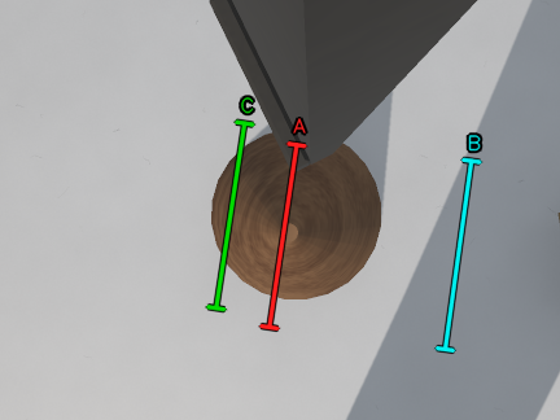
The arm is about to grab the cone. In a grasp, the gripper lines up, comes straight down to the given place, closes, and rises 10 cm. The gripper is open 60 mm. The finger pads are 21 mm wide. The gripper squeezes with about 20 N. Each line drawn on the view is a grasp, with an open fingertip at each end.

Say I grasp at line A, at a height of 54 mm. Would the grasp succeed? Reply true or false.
true
